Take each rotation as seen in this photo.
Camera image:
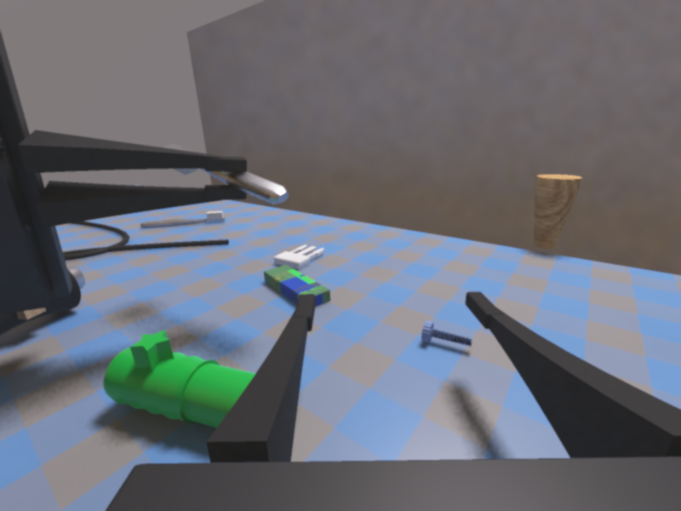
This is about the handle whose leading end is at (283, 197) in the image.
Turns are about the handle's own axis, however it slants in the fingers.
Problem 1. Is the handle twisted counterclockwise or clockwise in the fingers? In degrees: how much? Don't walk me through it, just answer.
counterclockwise, 15 deg
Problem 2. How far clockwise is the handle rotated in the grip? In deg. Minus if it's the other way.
-15
